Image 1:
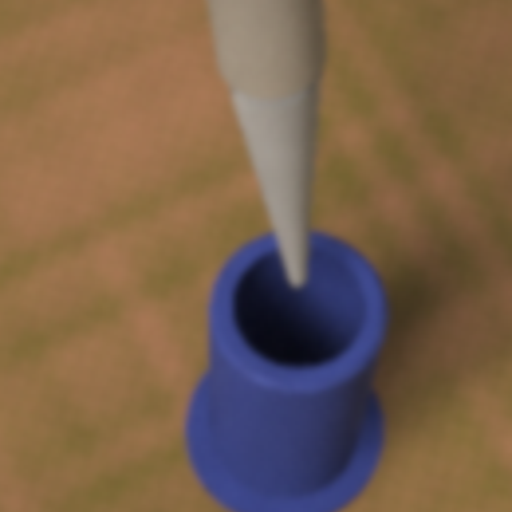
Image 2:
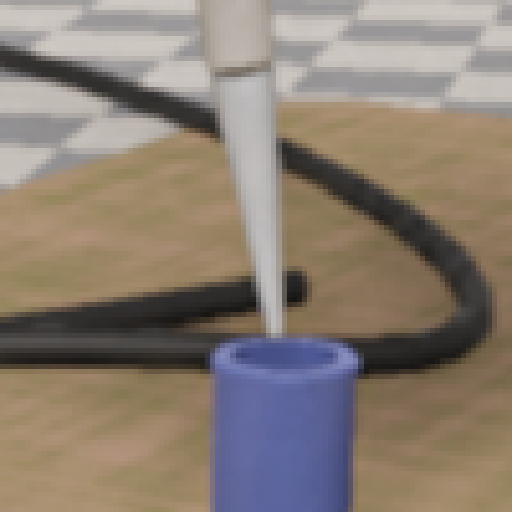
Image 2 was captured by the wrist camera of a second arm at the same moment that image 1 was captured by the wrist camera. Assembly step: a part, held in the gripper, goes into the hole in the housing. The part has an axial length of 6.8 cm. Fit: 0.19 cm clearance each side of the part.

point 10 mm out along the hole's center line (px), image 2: (288, 241)
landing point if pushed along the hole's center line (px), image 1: (297, 288)
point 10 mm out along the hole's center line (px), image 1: (306, 240)
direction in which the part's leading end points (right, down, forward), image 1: [0.11, 0.38, 0.92]
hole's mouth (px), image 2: (285, 355)
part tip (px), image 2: (275, 334)
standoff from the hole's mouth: 0.2 cm
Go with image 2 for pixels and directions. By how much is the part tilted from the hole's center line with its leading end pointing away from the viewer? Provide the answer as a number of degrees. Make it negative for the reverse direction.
-1
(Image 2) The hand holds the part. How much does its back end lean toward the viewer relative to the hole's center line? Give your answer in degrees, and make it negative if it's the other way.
-1
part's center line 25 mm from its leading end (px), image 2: (238, 42)
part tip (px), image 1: (298, 278)
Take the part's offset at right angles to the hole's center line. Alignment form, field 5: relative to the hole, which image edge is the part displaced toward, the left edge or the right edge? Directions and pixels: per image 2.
Left edge
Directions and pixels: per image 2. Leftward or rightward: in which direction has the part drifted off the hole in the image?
Leftward
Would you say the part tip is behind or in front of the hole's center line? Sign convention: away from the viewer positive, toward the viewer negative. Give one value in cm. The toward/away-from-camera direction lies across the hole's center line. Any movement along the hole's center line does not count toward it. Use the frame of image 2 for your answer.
0.1
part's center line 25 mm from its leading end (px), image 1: (270, 37)
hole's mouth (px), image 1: (298, 306)
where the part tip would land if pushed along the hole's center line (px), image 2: (275, 351)
